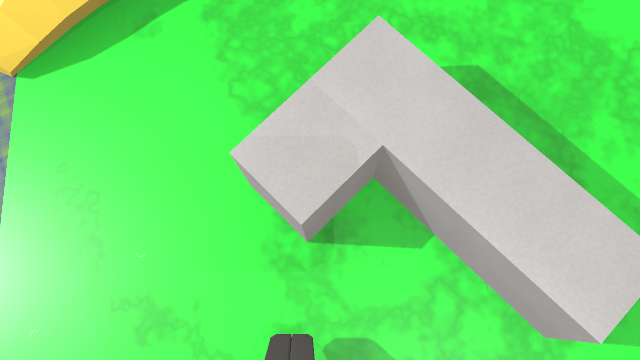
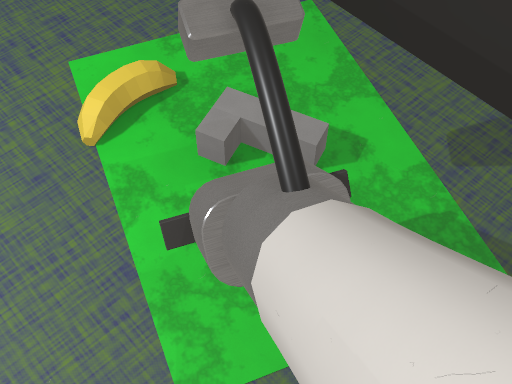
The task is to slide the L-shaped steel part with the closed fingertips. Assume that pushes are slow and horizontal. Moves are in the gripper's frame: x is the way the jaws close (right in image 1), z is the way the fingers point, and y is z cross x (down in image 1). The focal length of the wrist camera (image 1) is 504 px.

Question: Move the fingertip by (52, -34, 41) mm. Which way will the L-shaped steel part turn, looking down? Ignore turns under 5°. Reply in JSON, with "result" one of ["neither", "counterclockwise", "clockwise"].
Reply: {"result": "counterclockwise"}
